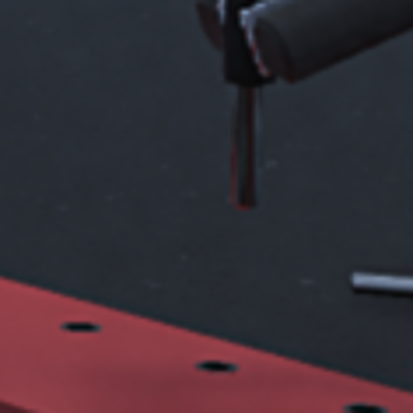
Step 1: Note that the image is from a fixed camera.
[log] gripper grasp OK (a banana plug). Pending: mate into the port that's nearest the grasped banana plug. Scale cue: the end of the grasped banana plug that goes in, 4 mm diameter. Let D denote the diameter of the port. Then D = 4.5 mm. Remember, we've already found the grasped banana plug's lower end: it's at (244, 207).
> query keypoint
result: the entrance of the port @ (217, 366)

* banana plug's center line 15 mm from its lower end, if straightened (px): (250, 101)
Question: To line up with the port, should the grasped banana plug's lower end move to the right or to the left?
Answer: left
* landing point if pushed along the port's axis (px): (234, 366)
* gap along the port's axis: 23 mm
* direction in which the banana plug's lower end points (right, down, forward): [-0.04, 0.99, 0.15]
